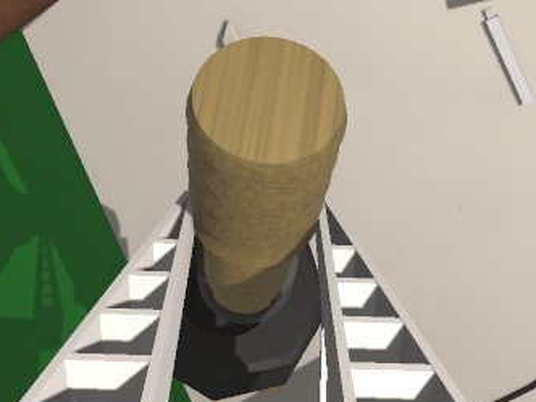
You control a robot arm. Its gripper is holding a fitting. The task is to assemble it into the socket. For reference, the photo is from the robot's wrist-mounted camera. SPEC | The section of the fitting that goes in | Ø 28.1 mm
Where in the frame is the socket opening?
(226,294)
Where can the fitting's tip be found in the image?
(244,284)
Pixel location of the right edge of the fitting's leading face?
(282,288)
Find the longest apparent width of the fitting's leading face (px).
77 px
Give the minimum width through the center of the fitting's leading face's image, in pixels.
71 px
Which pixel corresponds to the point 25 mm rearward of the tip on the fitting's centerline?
(248,251)
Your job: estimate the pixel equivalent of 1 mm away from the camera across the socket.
2.9
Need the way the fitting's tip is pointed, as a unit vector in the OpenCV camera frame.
[-0.07, 0.45, 0.89]
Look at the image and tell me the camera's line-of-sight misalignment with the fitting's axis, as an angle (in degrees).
22 deg
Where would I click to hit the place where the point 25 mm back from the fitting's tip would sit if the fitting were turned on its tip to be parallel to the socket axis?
(249,245)
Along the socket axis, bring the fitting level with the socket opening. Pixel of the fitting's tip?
(242,300)
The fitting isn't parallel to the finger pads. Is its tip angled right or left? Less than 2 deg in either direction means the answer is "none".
left
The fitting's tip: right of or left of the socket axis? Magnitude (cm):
right, 0.53 cm
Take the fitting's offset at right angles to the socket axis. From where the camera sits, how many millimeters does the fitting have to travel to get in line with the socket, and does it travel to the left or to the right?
5.3 mm, to the left
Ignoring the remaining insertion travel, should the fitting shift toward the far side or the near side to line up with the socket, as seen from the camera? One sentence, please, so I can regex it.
It should shift toward the far side.
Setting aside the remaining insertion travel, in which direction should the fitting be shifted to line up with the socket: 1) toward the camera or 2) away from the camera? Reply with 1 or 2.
2
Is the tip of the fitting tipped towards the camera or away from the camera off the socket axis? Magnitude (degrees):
away, 4 deg
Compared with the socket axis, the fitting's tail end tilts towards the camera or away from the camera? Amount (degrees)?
towards, 4 deg
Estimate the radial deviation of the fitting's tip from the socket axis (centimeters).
0.56 cm
